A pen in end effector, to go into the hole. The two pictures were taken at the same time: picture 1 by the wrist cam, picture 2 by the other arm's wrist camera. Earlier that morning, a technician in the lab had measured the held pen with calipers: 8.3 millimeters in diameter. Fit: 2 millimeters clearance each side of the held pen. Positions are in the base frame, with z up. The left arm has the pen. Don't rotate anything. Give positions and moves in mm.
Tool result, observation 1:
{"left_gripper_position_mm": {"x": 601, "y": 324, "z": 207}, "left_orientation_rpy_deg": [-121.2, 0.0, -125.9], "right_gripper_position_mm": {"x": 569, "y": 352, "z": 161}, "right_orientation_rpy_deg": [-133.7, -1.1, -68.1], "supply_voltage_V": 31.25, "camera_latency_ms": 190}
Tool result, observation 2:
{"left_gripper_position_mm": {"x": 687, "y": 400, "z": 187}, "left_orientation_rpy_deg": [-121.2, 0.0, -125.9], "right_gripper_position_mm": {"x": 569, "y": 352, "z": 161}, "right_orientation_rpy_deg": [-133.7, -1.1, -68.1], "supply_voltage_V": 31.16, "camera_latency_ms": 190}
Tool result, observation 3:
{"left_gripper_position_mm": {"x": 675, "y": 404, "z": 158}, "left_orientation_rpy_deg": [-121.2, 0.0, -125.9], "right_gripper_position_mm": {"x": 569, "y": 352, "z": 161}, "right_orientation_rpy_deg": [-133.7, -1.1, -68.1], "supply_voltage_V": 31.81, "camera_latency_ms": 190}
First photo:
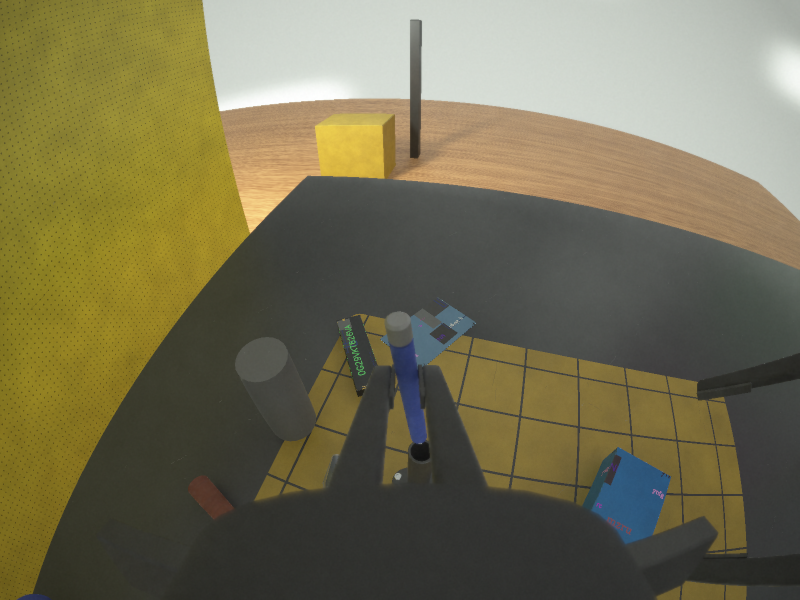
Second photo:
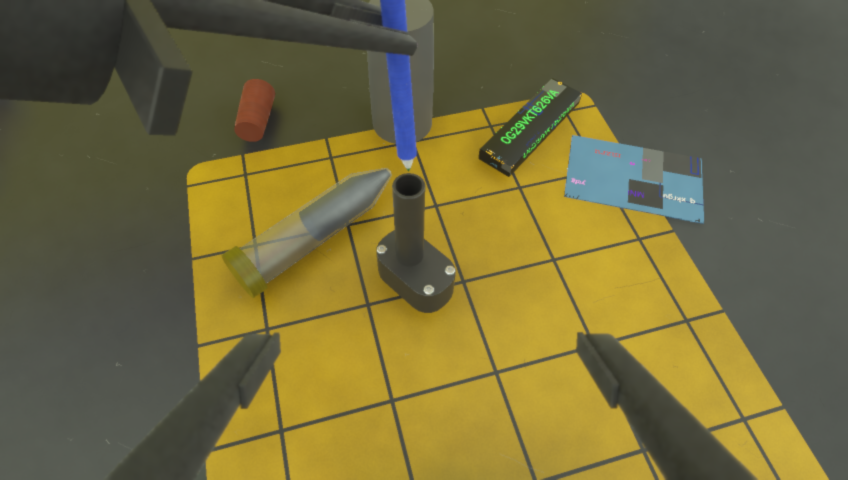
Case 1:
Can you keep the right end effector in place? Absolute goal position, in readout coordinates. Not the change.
{"x": 569, "y": 352, "z": 161}
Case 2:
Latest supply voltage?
31.81 V
